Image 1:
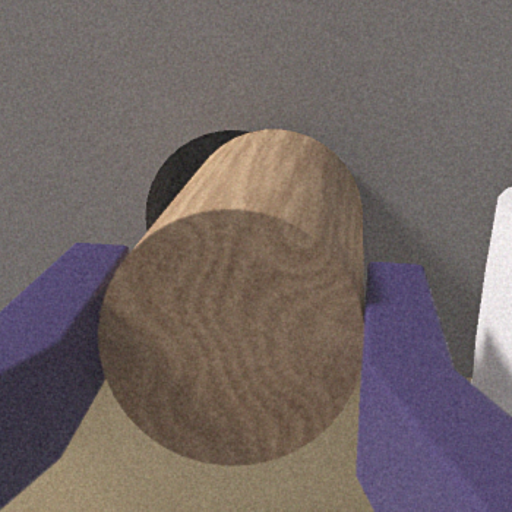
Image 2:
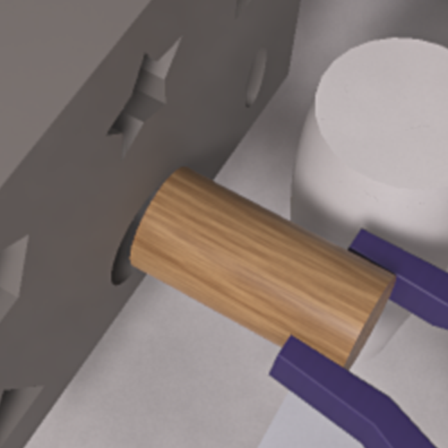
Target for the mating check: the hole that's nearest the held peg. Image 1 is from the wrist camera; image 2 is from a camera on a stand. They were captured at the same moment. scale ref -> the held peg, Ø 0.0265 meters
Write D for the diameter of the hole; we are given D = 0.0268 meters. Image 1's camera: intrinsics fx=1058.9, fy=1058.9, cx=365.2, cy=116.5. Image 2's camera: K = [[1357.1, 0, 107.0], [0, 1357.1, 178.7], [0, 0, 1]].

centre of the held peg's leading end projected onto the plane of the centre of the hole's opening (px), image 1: [275, 214]
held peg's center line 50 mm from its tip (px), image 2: [350, 318]
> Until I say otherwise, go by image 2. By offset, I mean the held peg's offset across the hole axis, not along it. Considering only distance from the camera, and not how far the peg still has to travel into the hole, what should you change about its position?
Move it closer to the camera
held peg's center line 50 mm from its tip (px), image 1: [236, 324]
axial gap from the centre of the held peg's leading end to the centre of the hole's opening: 1.2 mm
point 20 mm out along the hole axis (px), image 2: [215, 275]
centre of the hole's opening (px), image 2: [141, 235]
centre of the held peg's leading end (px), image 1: [274, 216]
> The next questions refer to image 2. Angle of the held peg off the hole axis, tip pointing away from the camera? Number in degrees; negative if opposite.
0.0
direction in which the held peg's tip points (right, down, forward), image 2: [-0.84, -0.45, 0.30]
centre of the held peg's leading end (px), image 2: [160, 216]
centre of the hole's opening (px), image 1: [233, 217]
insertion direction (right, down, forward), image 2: [-0.84, -0.45, 0.30]
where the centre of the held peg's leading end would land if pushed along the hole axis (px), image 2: [155, 214]
